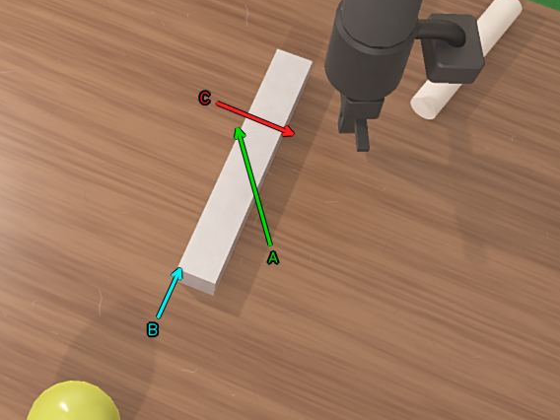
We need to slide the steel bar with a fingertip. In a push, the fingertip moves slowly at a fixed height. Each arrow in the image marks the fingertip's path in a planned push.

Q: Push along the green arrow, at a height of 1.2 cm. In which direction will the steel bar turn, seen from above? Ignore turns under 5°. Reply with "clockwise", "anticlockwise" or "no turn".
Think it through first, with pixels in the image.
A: The push goes from (270, 244) to (237, 129).
In the image, it goes mostly up.
The center of mass is at (246, 167).
The push's line passes through the center of mass.
Pushing up, through the center of mass, slides it with almost no turn.
Answer: no turn
